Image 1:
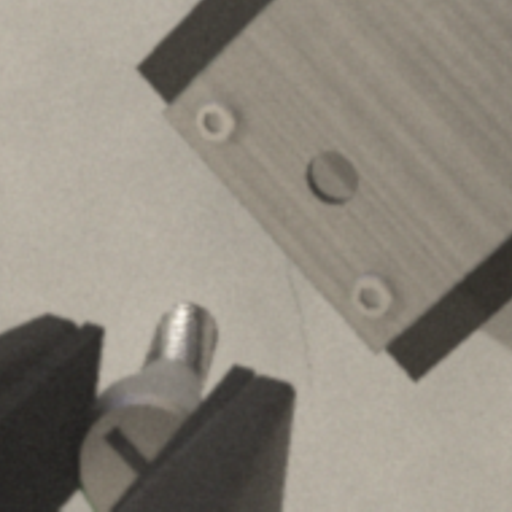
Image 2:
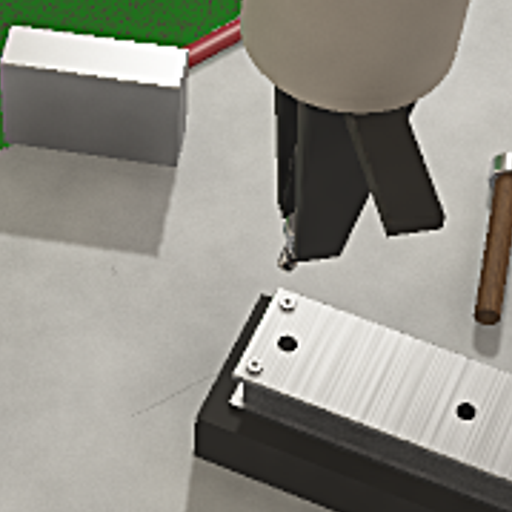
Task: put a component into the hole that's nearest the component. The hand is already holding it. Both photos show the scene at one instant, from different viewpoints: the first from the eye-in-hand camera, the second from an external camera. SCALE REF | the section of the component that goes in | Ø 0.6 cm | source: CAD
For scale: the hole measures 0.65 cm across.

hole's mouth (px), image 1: (331, 178)
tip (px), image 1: (188, 330)
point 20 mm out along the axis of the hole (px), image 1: (278, 238)
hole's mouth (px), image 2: (287, 343)
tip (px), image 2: (286, 263)
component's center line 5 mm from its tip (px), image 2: (290, 256)
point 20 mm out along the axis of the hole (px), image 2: (291, 306)
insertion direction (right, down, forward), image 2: [-0.01, 0.58, 0.82]
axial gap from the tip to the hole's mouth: 40.0 mm
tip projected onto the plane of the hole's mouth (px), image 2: (278, 339)
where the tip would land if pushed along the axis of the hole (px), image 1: (313, 193)
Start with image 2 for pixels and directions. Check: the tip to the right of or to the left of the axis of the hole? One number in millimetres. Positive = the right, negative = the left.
-2.9
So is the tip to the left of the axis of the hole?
yes
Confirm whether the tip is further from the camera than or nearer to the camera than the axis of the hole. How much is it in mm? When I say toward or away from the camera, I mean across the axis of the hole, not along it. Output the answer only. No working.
further, 1.2 mm
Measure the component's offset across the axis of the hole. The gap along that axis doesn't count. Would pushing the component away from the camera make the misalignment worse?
Yes
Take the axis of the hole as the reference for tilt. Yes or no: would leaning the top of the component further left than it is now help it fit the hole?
yes
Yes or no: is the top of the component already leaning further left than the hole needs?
no
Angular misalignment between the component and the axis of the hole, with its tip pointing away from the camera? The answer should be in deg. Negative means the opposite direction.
+12
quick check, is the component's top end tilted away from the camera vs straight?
no
